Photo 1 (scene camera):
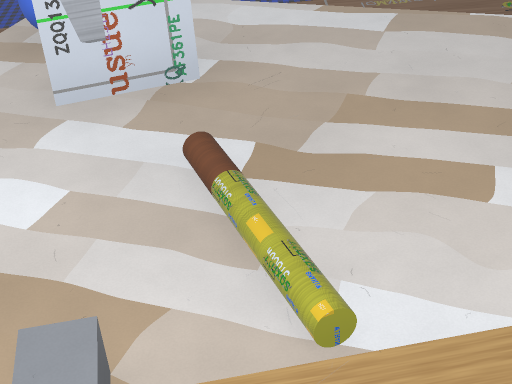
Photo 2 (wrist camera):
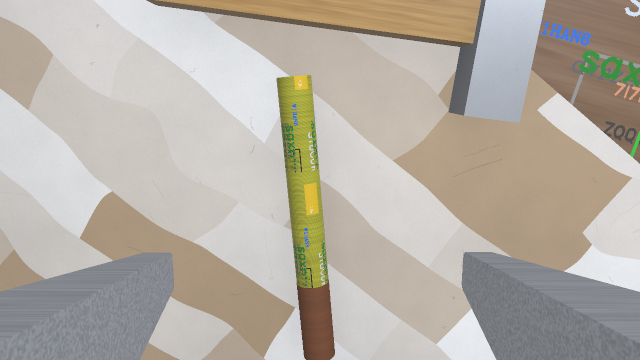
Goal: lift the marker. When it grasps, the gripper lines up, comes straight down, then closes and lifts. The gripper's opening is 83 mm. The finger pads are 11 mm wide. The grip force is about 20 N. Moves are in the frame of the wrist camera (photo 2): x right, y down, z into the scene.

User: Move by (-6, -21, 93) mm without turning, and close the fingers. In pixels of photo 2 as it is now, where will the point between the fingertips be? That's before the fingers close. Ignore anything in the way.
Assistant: (305, 190)

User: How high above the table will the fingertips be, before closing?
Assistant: 5 mm

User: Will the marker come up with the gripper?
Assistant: Yes
